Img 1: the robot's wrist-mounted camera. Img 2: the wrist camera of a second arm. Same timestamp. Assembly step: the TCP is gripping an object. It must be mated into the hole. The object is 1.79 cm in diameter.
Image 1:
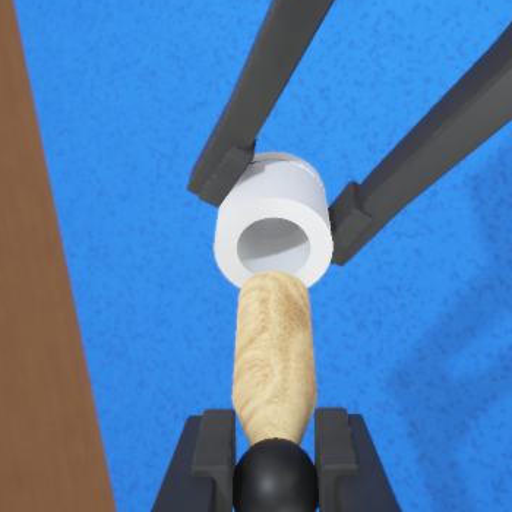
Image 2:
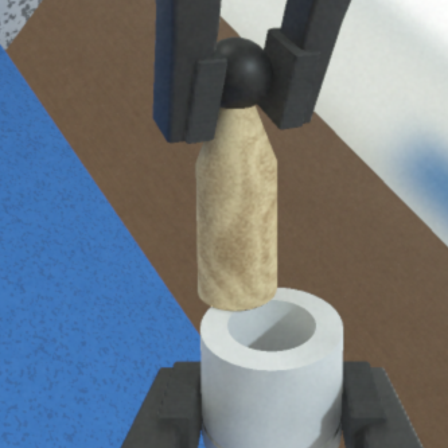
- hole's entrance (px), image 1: (273, 248)
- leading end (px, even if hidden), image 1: (274, 298)
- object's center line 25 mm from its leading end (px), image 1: (274, 377)
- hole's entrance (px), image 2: (271, 323)
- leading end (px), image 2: (237, 290)
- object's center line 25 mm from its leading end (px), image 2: (236, 184)
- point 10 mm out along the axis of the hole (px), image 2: (271, 277)
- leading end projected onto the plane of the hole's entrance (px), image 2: (237, 291)
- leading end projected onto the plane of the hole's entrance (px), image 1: (274, 297)
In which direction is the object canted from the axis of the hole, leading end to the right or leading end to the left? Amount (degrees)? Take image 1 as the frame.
0 degrees
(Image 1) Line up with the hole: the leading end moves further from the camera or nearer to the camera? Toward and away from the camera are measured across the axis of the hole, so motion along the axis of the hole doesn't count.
nearer
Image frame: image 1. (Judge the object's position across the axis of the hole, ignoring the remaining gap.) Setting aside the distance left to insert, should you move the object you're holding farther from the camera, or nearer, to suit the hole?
Nearer
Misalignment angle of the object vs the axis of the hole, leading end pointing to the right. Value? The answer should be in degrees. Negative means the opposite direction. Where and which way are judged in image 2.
0
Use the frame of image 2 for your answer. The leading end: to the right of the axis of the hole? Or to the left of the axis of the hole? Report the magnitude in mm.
7.3 mm left
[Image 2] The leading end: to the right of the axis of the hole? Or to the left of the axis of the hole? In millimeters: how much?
7.3 mm left
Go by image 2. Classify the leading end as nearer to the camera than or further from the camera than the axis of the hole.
further
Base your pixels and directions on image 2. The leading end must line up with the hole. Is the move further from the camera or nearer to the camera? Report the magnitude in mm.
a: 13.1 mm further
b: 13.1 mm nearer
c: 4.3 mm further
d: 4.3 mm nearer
b
